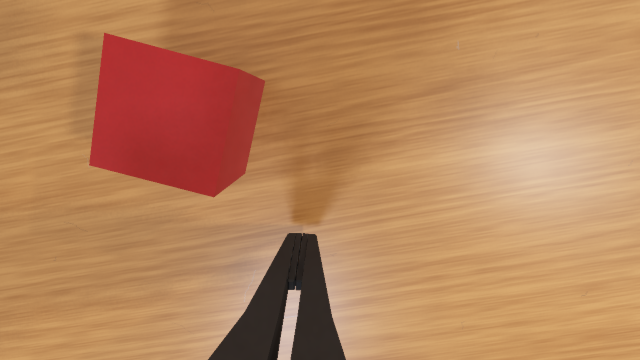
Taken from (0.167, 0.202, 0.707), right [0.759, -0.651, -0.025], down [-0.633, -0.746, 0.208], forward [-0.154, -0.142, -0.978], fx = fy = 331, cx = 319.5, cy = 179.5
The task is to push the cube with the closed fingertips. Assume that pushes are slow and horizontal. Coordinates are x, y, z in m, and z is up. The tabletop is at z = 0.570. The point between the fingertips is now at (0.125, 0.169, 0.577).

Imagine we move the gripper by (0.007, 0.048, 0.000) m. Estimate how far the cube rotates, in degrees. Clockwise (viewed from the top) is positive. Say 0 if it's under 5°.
0
